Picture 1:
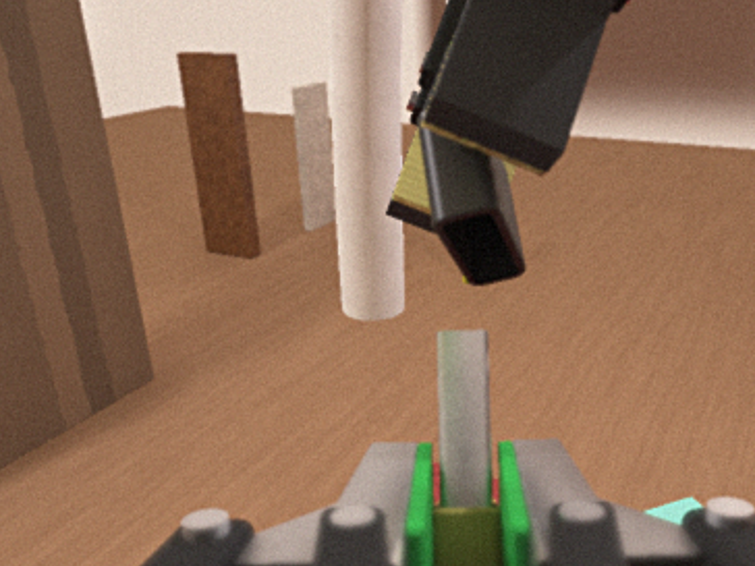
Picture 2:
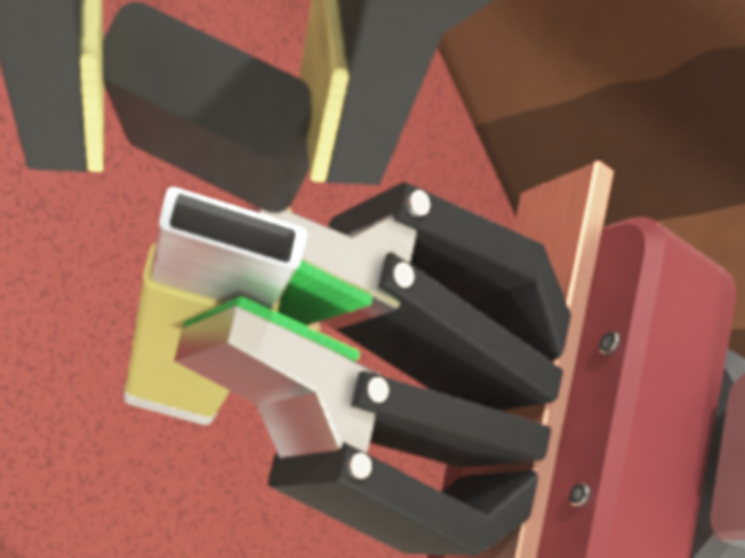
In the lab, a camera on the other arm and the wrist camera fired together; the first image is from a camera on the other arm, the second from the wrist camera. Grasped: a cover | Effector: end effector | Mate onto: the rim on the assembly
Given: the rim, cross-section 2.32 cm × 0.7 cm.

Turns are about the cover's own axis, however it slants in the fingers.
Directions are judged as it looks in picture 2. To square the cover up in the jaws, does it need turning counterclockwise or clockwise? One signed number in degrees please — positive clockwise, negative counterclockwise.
-27
